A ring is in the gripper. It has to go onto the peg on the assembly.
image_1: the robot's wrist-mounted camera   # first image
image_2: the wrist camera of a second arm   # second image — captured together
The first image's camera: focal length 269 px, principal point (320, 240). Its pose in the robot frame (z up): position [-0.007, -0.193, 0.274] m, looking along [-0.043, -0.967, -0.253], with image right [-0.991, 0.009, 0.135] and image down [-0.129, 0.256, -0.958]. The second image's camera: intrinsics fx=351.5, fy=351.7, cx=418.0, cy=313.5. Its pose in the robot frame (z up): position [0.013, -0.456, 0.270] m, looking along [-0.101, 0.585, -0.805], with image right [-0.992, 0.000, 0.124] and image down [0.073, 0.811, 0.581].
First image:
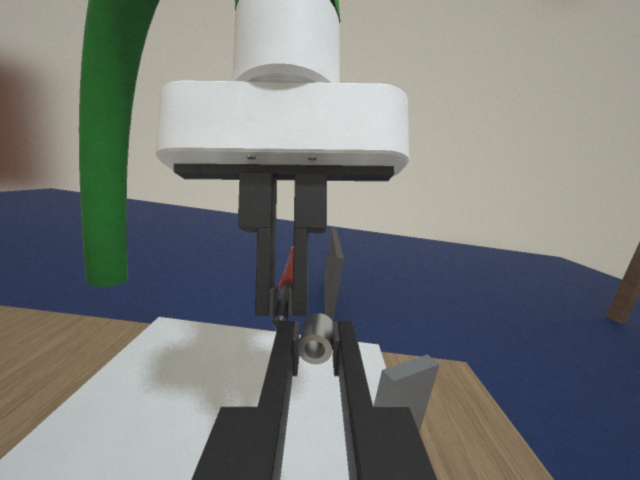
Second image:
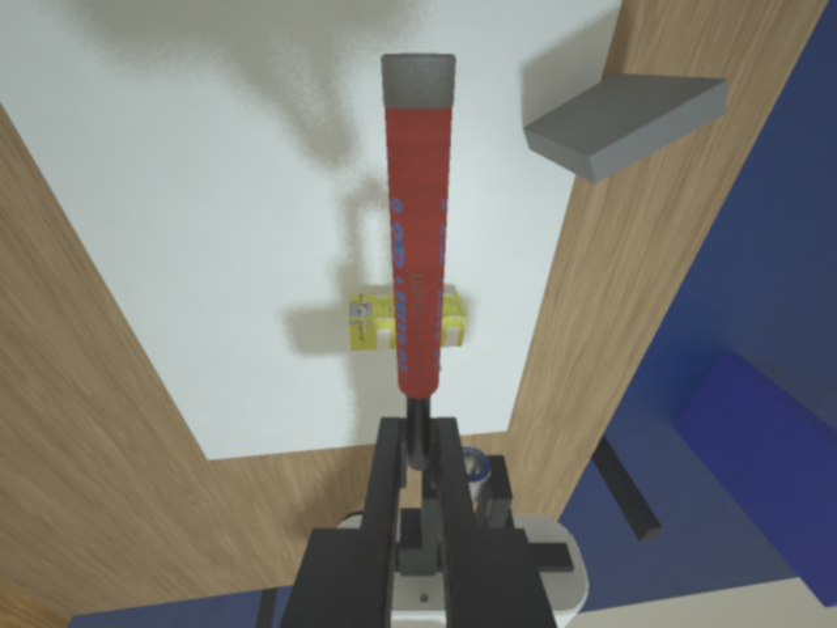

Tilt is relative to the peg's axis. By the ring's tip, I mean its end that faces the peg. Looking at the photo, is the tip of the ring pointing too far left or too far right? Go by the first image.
It's pointing too far right.
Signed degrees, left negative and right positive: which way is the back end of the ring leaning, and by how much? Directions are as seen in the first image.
-6.7°
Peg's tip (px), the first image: (279, 324)
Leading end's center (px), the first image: (319, 326)
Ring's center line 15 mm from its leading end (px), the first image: (315, 344)
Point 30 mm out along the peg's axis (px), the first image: (269, 363)
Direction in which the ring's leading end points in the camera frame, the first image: [0.11, -0.26, 0.96]
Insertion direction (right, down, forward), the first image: [-0.01, -0.26, 0.97]
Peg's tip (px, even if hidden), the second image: (418, 463)
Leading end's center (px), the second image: (471, 463)
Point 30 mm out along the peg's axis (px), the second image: (418, 499)
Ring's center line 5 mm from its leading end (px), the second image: (468, 469)
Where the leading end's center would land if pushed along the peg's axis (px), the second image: (471, 461)
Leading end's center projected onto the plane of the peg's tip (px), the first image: (319, 325)
